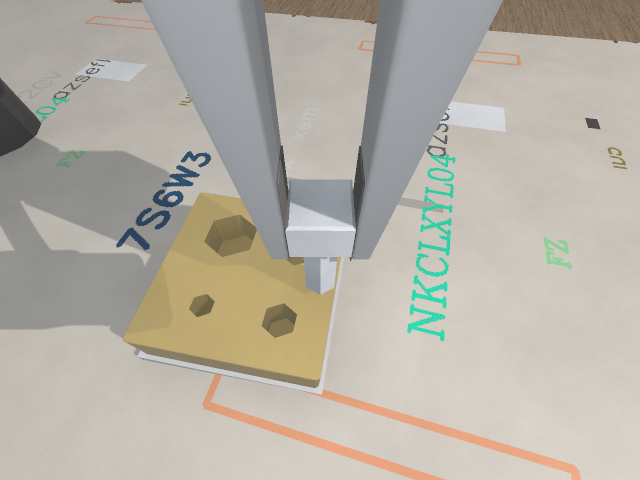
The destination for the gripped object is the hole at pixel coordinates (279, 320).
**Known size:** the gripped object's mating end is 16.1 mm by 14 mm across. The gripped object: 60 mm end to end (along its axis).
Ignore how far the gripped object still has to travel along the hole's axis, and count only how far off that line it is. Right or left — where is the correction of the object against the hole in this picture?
Left

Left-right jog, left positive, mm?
21.2 mm

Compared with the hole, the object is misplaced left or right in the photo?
Right

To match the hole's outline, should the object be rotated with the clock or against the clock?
with

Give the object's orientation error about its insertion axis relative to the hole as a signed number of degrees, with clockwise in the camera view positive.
-10°

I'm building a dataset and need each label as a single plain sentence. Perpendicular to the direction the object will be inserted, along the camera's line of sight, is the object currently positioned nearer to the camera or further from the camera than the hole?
It is positioned further from the camera.

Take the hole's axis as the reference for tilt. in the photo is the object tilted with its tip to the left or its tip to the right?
right
